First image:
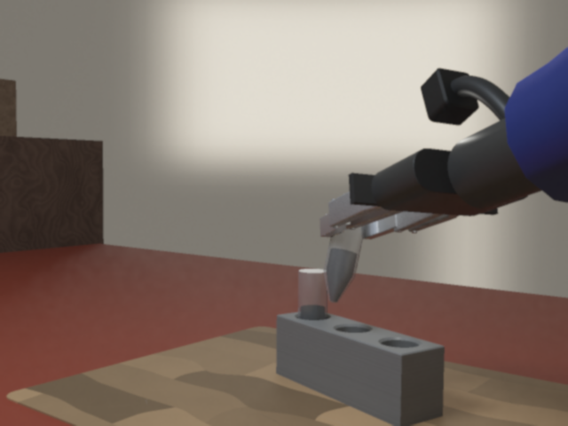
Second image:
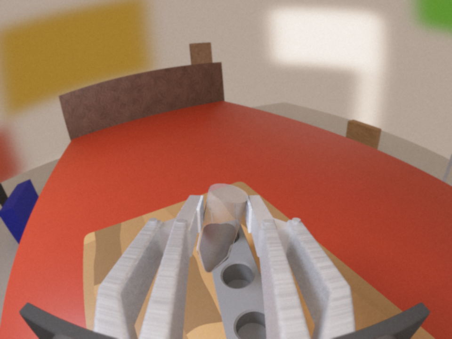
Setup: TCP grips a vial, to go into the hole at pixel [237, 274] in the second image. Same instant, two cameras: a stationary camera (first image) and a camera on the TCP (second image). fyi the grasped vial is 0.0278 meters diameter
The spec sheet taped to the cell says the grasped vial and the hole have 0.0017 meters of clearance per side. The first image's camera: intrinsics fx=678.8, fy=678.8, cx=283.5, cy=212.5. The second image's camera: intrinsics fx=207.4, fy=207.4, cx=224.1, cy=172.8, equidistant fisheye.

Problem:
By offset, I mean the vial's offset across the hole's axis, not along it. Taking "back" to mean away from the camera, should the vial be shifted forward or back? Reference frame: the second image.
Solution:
back

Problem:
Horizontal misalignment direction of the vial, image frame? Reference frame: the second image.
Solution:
left

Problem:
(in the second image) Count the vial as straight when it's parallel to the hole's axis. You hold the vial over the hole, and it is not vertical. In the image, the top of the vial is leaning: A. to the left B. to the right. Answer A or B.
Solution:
B

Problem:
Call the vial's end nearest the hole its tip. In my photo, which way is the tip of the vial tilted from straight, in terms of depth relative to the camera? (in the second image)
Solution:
Toward the camera
